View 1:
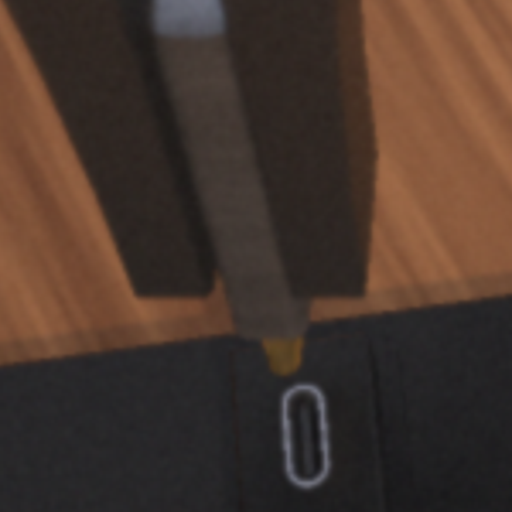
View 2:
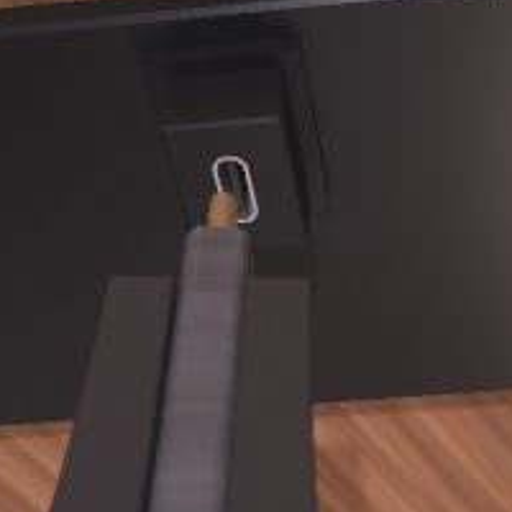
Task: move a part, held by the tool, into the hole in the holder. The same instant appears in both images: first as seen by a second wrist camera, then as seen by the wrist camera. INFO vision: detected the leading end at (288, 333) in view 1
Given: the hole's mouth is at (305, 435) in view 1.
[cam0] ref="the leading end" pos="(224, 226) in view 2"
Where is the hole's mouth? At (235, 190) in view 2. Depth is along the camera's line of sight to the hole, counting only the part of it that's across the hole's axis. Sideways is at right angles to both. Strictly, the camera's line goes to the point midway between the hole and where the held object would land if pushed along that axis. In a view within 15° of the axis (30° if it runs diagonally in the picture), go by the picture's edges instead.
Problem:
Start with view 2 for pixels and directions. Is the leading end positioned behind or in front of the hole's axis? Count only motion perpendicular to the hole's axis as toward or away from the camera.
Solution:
In front
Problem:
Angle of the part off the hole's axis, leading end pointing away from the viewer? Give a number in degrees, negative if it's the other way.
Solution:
9
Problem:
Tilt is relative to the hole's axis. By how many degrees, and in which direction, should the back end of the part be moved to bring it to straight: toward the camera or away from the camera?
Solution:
9°, away from the camera
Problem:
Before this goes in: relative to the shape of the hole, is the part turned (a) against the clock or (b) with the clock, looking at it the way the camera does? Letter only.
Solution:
b
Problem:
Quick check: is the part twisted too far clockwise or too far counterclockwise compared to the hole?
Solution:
clockwise
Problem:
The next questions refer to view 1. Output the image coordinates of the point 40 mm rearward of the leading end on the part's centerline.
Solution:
(211, 25)
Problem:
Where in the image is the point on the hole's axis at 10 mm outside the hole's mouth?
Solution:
(287, 394)
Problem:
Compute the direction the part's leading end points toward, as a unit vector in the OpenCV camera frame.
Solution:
[0.00, 0.58, 0.82]
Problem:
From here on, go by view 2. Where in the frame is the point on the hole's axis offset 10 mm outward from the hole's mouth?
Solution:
(229, 258)
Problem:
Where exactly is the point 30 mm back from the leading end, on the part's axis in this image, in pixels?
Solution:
(202, 434)
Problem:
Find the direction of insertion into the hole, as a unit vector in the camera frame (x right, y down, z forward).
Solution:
[0.02, -0.74, 0.67]
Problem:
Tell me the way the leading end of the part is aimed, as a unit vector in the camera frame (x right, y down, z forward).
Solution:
[0.01, -0.62, 0.78]
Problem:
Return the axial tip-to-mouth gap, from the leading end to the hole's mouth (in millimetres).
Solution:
10.7 mm
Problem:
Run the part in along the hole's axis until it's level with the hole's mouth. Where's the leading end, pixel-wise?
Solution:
(231, 152)
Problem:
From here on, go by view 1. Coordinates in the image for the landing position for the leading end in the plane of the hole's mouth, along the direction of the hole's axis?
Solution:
(307, 379)
